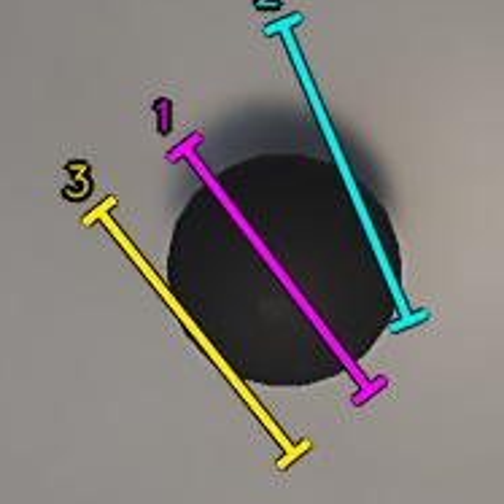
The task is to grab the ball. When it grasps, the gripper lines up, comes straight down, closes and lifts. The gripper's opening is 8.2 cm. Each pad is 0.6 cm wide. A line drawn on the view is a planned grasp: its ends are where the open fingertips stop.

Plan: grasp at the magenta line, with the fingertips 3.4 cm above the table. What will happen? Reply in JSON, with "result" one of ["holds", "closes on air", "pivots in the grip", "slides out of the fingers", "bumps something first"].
{"result": "holds"}
